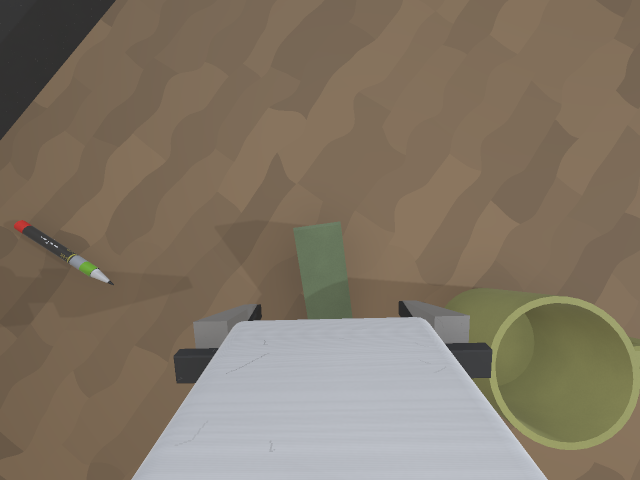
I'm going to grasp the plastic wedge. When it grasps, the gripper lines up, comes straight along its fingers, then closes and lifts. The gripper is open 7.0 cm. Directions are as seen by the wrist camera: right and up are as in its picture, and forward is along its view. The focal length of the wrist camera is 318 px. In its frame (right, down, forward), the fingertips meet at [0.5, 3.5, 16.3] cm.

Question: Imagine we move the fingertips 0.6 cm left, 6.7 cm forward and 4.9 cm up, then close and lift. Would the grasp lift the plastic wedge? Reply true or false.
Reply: true

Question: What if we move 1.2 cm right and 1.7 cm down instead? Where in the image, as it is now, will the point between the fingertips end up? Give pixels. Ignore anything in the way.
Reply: [352, 341]

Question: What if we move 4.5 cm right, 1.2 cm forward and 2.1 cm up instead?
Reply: [410, 265]
